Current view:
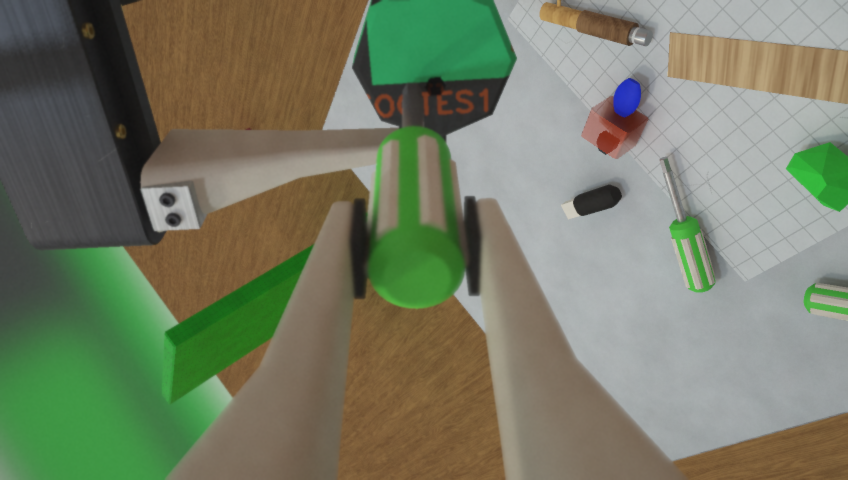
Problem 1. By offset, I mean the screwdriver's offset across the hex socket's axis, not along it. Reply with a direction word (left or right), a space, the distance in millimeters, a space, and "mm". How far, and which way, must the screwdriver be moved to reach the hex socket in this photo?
right 7.7 mm
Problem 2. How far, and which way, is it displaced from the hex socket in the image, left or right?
7.7 mm left
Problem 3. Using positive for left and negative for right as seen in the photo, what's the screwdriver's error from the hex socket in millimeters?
+7.7 mm
